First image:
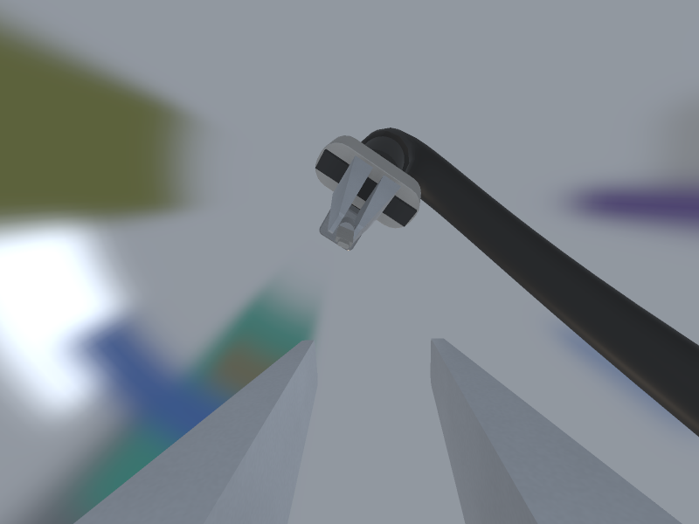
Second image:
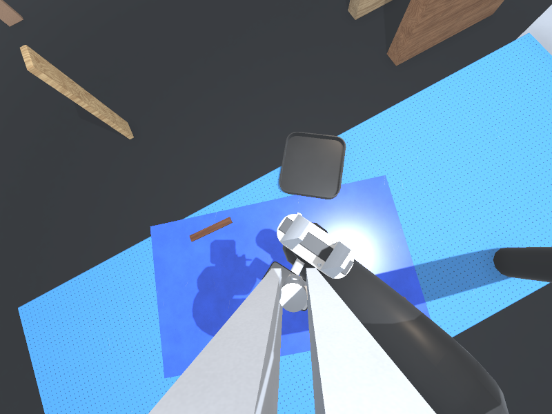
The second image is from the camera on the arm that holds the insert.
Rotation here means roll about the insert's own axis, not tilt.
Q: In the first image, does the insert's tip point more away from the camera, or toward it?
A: Toward
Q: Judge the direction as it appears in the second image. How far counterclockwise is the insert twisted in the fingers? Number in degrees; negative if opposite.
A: -10
